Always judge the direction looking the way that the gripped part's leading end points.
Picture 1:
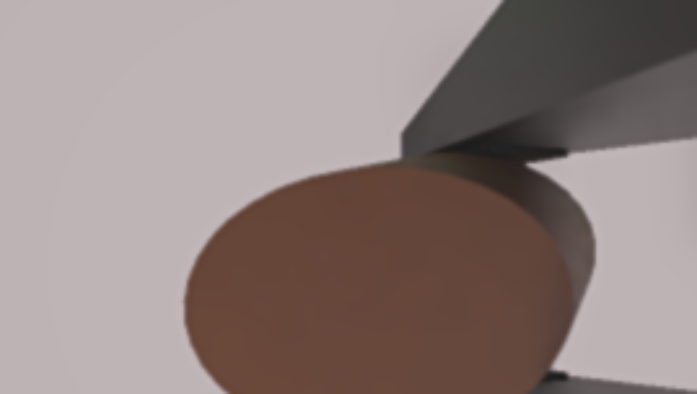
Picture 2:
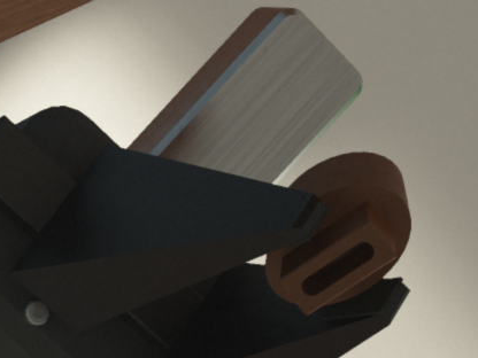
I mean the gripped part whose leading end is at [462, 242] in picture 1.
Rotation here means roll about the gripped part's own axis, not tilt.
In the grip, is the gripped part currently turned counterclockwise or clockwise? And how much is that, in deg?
Counterclockwise, 5.7°
